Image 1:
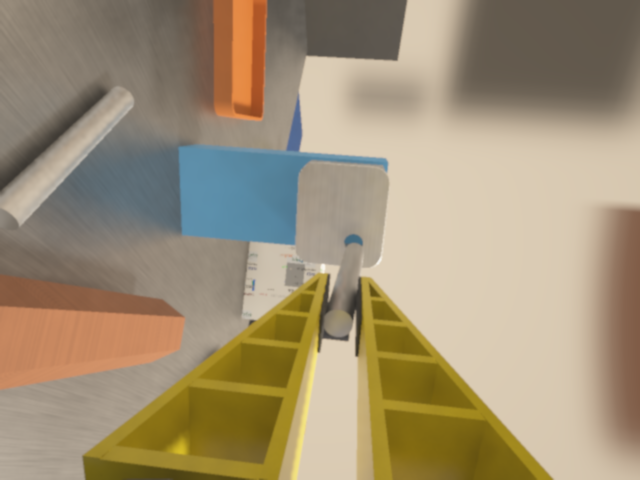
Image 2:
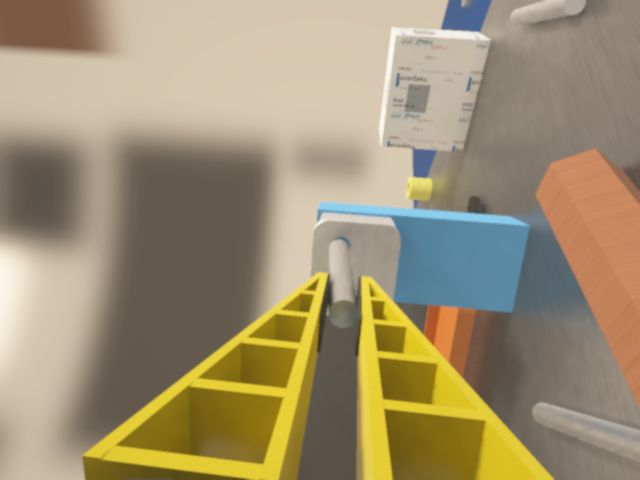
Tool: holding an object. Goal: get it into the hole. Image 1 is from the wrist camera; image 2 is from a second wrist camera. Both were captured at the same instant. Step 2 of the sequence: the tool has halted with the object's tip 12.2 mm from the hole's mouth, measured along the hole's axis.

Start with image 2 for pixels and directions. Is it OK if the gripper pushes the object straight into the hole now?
Not yet. Swing the object's back end 3° left, pivoting on its tip. Move the object 1.0 mm right and 1.6 mm away from the camera. Then push it straight in.
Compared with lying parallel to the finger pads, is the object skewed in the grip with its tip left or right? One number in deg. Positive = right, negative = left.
-4
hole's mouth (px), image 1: (353, 243)
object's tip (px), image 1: (354, 252)
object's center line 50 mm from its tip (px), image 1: (346, 285)
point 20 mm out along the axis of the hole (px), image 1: (352, 253)
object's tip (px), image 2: (338, 248)
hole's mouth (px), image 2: (340, 246)
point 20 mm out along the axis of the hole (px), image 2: (340, 255)
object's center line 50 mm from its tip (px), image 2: (341, 279)
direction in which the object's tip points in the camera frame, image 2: [0.03, -0.25, 0.97]
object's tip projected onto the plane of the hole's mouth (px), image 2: (339, 243)
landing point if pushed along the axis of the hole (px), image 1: (354, 246)
